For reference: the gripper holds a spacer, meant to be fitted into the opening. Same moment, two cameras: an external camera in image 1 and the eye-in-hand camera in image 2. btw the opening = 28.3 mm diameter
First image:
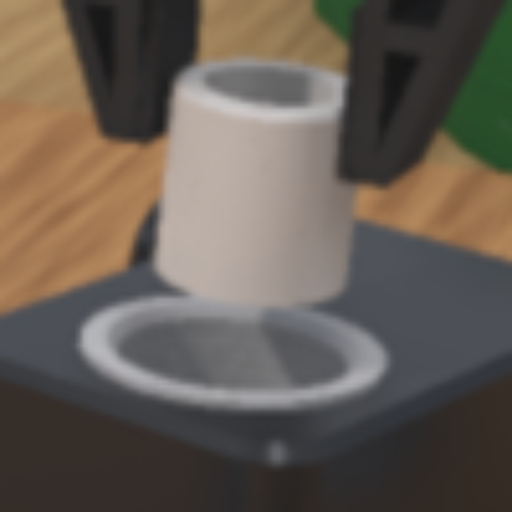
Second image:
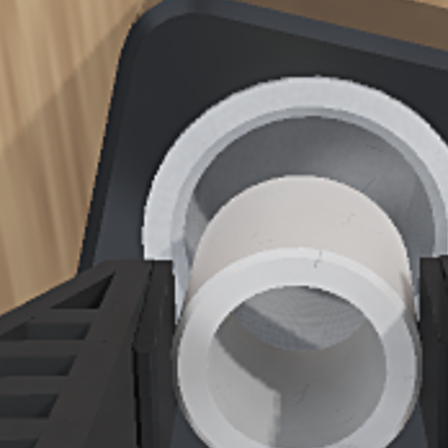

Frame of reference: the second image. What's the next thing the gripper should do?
It's lined up and straight, so slide it straight in.
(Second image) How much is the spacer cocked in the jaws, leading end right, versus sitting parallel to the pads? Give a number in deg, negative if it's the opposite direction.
1
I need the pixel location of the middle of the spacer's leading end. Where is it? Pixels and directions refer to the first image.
(250, 272)
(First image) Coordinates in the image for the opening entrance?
(232, 346)
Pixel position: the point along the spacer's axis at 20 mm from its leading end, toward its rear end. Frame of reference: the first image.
(268, 114)
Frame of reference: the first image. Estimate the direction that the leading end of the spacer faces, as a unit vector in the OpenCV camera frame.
[-0.06, 0.91, 0.40]
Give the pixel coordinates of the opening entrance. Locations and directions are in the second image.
(309, 242)
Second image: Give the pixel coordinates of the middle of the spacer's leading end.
(301, 280)
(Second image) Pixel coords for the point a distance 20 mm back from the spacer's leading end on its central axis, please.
(297, 354)
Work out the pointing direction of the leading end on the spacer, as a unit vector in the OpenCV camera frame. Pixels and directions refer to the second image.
[0.00, -0.33, 0.94]
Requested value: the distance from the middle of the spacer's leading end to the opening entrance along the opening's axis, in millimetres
9.5 mm
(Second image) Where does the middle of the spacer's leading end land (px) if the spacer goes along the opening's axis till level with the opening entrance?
(300, 249)
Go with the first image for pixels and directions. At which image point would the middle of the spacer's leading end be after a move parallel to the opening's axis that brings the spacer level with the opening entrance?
(243, 345)
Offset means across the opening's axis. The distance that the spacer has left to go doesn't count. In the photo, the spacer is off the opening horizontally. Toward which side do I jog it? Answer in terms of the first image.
The left side
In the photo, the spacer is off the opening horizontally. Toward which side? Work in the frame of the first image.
The right side
